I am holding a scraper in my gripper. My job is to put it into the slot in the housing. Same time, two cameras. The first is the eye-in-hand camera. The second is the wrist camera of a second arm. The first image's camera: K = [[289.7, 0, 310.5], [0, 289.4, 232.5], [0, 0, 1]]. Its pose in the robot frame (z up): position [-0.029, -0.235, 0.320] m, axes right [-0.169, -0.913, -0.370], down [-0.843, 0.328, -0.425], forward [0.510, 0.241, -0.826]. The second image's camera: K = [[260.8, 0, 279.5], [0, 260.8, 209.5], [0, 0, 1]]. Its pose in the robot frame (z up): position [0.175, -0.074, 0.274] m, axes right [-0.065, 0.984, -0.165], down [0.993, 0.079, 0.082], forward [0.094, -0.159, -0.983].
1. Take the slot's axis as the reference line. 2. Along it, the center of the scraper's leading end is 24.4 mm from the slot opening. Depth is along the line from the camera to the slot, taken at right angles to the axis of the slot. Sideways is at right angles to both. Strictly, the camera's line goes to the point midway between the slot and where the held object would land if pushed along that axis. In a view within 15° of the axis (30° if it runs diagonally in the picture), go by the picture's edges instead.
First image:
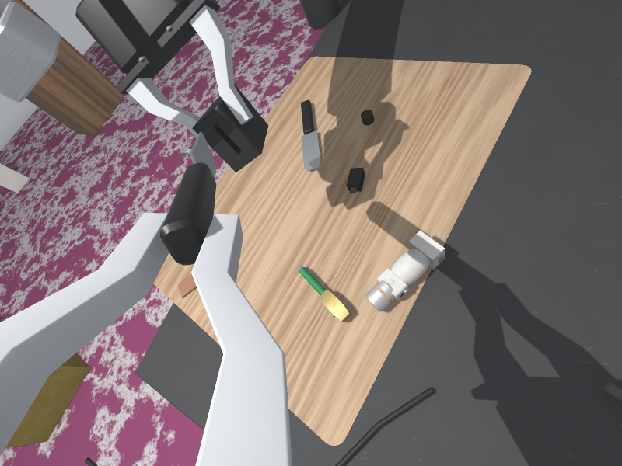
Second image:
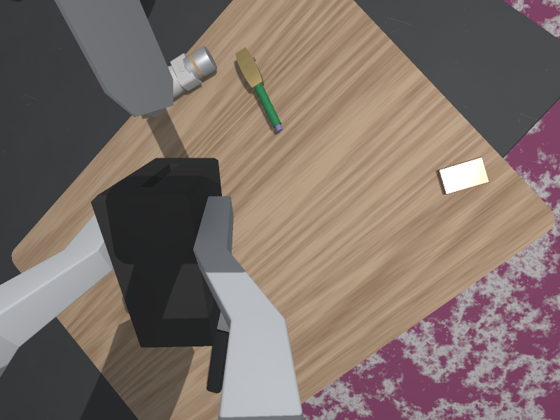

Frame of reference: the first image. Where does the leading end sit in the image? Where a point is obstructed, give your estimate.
(208, 147)
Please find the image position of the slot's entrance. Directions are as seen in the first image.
(228, 139)
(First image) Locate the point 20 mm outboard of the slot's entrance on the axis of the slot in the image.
(223, 149)
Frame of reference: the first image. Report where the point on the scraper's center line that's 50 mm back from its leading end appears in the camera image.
(204, 165)
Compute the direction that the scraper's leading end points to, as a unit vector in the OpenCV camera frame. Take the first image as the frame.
[-0.25, -0.47, 0.85]
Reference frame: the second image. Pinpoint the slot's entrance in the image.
(162, 173)
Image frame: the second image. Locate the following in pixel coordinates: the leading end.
(155, 110)
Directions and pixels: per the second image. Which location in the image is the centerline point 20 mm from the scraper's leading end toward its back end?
(122, 42)
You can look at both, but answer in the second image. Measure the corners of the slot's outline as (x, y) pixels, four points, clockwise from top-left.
(139, 186), (169, 163), (179, 163), (152, 186)
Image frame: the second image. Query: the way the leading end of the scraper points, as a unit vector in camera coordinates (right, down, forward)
[0.28, 0.86, 0.44]
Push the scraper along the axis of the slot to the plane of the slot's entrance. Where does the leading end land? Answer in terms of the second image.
(168, 180)
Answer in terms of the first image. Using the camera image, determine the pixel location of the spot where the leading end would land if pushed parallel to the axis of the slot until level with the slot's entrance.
(215, 135)
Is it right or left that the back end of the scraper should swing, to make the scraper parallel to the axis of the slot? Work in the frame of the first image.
Left
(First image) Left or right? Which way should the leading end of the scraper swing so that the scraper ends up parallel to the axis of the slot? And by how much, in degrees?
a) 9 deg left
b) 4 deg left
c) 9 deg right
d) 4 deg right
d
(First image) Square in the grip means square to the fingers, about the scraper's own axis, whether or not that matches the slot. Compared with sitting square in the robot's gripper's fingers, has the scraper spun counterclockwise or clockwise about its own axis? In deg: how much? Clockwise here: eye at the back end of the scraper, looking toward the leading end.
Counterclockwise, 15 deg
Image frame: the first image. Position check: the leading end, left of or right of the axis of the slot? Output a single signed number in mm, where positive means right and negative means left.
-10
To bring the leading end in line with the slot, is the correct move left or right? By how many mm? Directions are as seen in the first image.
Right, 10 mm
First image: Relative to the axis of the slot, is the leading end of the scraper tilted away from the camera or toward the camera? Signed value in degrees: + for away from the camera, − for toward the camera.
+16
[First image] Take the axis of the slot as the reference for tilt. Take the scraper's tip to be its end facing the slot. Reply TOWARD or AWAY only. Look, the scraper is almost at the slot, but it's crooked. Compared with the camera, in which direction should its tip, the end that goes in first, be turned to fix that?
TOWARD
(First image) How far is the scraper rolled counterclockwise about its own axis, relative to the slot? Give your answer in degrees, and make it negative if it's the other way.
-24
